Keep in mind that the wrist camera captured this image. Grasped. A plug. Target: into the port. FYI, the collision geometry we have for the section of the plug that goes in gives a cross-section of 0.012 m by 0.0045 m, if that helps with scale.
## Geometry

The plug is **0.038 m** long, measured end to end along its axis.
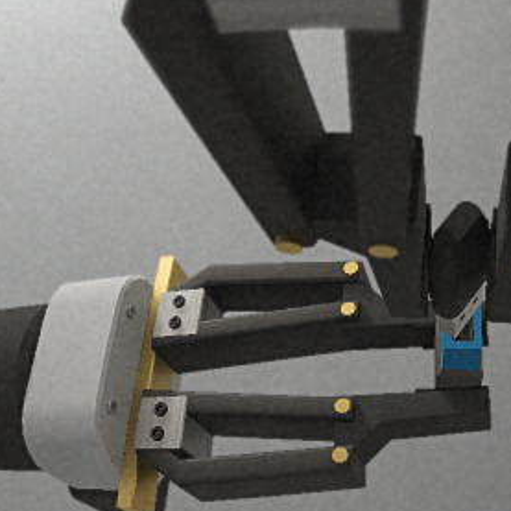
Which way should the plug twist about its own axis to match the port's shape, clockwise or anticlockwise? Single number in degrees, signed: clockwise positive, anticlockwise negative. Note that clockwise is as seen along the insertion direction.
-35.2
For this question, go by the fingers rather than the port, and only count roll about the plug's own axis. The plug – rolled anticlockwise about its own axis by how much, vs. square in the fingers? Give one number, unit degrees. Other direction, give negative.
-31.7
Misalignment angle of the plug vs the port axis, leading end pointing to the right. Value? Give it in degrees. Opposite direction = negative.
+4.6
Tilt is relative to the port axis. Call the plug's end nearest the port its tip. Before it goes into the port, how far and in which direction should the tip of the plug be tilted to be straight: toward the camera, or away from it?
2.8° toward the camera
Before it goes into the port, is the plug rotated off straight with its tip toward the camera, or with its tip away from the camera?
It's rotated with its tip away from the camera.
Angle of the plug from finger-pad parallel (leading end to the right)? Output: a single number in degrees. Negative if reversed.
+3.1
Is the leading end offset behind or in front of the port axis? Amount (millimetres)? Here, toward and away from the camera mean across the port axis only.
11.6 mm in front
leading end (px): (461, 315)
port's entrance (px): (462, 319)
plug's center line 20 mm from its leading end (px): (459, 271)
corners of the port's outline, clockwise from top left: (453, 299), (471, 299), (472, 339), (453, 339)
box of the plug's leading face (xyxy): [439, 291, 483, 339]
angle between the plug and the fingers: 8.9°
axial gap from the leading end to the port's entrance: 22.5 mm
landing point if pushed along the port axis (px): (456, 357)
